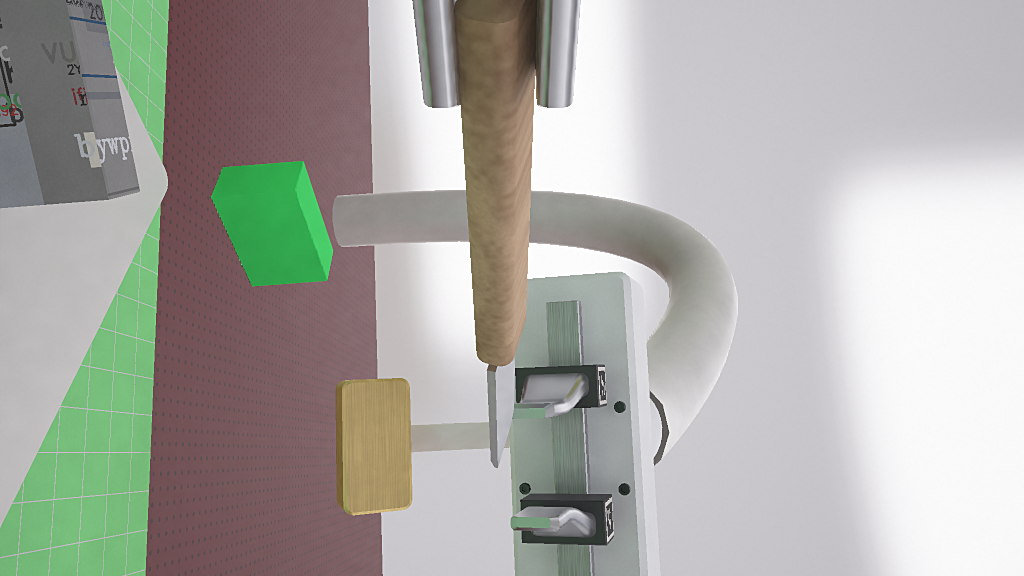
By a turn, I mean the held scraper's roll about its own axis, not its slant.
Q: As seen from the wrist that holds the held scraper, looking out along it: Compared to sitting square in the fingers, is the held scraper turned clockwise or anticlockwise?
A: clockwise

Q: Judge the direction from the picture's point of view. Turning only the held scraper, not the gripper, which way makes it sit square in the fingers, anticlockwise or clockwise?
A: anticlockwise

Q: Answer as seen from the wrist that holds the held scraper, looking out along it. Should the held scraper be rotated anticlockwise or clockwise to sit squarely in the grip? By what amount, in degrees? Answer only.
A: anticlockwise, 15°

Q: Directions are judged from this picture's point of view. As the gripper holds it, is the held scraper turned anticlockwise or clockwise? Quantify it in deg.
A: clockwise, 15°

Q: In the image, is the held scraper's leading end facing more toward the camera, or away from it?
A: away
